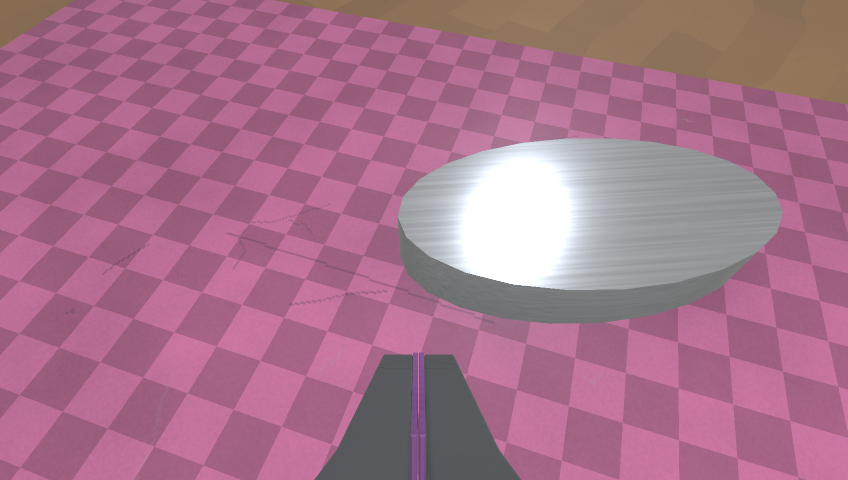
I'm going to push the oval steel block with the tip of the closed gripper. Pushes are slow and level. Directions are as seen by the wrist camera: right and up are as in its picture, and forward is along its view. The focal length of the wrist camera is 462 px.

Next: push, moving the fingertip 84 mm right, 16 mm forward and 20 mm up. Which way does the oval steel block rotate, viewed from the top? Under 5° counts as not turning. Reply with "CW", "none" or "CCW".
none
